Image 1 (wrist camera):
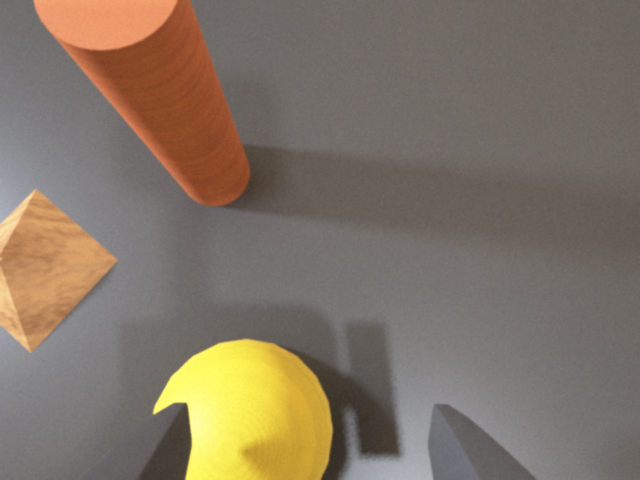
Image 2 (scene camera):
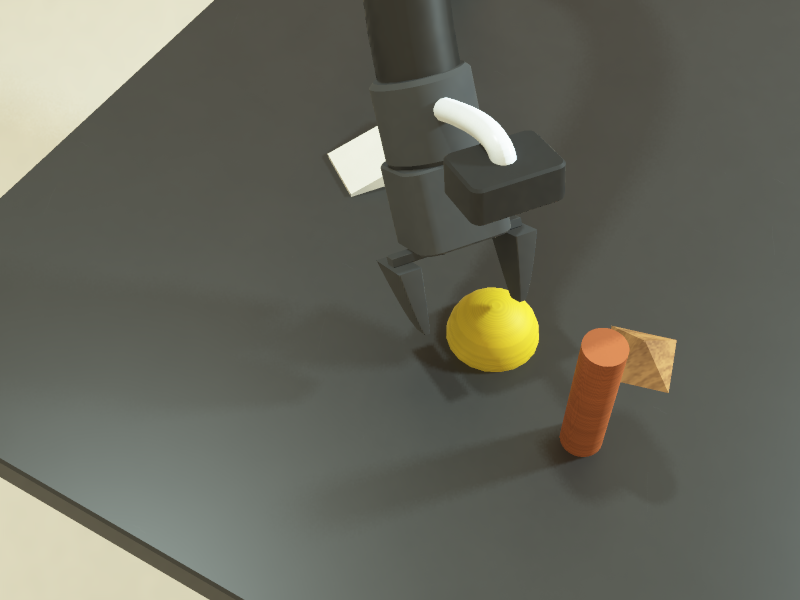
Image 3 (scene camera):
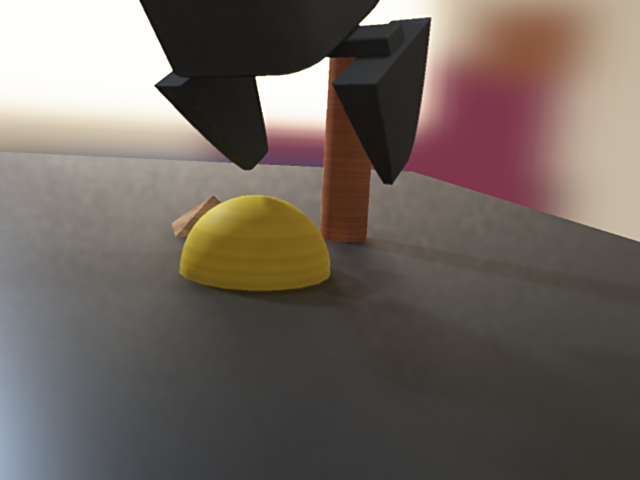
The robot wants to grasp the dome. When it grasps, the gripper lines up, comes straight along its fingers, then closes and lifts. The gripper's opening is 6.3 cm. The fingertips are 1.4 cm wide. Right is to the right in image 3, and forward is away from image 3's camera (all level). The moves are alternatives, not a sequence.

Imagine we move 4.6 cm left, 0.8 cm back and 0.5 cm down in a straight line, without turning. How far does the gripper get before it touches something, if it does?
All the way

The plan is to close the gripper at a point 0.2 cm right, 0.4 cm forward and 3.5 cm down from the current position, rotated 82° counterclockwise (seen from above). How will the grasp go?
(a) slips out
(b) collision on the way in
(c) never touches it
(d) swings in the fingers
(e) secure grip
b

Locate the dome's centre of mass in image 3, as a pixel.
[256, 242]
